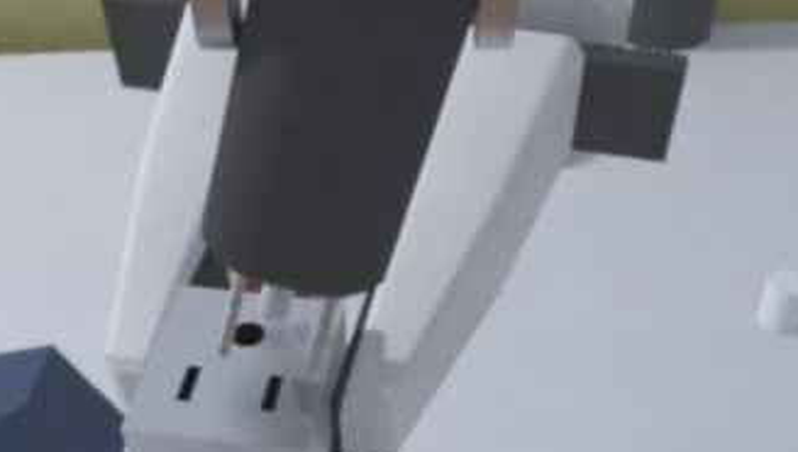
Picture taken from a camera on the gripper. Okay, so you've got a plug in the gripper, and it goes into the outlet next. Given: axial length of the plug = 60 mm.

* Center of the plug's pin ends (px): (270, 334)
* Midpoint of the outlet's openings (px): (238, 362)
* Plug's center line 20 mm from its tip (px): (300, 221)
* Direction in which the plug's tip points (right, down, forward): [-0.28, 0.77, 0.57]
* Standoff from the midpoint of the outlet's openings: 4.0 mm
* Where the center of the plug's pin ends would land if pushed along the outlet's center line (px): (272, 352)
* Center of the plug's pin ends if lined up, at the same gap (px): (235, 344)
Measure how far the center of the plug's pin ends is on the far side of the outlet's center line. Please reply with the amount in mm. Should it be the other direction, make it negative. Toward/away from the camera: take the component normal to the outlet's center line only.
1.0
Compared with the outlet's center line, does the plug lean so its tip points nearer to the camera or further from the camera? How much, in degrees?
9 degrees nearer
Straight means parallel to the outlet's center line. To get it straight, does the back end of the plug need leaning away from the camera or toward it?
Toward the camera
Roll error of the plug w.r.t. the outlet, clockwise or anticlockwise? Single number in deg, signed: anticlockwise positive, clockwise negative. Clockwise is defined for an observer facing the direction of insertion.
9
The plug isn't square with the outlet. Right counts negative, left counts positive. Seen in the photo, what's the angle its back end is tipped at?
-19°
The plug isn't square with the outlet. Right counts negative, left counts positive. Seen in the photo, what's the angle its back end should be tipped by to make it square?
19°
